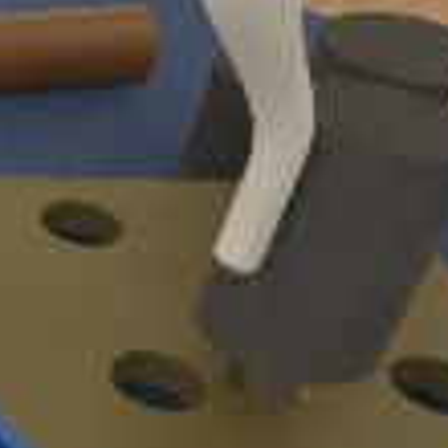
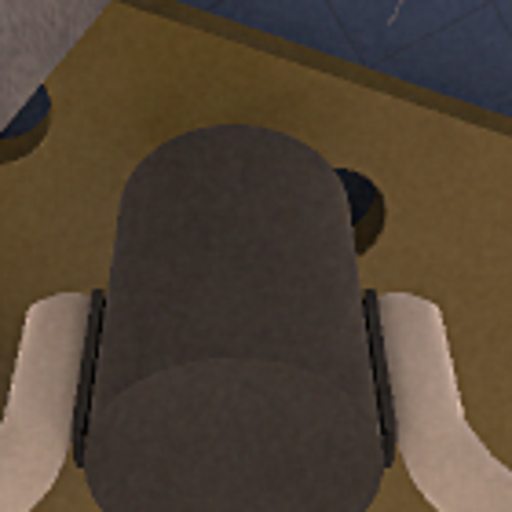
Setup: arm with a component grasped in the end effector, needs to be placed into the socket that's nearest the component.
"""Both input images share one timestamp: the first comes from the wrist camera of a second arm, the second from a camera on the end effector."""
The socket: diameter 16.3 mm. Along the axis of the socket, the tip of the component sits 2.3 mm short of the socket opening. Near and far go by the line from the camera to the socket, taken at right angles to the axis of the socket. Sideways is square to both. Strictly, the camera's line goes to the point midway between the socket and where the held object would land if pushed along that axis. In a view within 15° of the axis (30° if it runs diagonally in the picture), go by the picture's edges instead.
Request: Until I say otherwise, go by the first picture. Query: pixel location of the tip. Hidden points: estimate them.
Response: x=262, y=383

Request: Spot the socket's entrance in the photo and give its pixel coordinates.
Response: x=158, y=379

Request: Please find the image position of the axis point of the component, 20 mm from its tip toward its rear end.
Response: x=308, y=282

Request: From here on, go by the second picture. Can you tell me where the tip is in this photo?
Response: x=234, y=175

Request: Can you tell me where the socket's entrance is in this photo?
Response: x=328, y=218

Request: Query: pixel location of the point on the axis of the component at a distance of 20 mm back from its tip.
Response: x=234, y=274

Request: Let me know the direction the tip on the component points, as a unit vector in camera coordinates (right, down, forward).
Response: [0.00, -0.49, 0.87]

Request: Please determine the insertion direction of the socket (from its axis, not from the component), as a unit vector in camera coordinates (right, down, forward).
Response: [-0.09, -0.43, 0.90]

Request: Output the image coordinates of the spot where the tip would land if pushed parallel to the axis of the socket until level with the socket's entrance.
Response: x=232, y=166

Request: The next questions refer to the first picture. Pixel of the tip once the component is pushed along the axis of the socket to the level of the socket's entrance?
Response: x=257, y=393

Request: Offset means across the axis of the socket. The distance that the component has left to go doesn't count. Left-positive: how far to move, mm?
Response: 16 mm

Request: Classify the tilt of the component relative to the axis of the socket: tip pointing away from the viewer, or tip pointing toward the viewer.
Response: toward

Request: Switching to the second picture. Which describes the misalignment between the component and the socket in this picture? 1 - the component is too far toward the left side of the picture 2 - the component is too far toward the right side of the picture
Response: 1

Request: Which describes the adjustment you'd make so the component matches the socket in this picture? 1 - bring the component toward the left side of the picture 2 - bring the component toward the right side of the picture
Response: 2
